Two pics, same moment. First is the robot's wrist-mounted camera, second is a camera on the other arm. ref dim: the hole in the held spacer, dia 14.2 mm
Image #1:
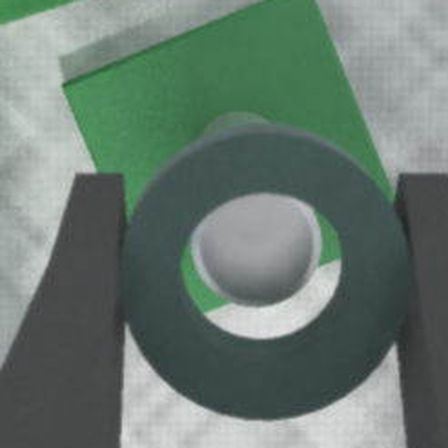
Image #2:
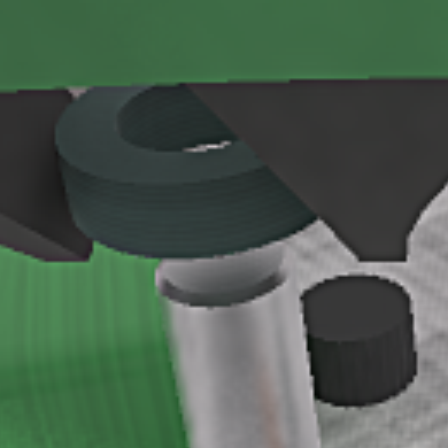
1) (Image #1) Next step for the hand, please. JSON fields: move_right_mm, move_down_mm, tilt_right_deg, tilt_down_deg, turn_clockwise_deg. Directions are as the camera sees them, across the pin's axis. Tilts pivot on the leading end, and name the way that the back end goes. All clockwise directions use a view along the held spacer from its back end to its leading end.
{"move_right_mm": -0.1, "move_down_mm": 0.3, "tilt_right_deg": 0, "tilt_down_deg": 0, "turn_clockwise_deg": 0}
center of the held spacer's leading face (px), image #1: (261, 259)
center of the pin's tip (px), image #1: (256, 245)
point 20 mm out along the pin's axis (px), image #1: (266, 298)
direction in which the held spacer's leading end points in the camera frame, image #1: [0.00, -0.09, 1.00]
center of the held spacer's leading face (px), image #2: (212, 183)
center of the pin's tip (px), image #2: (223, 259)
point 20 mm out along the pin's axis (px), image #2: (187, 53)
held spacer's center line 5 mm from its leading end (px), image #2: (203, 132)
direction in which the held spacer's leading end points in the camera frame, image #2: [0.15, 0.77, 0.62]
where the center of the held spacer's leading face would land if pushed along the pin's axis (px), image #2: (224, 257)
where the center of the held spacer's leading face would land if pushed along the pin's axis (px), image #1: (257, 241)
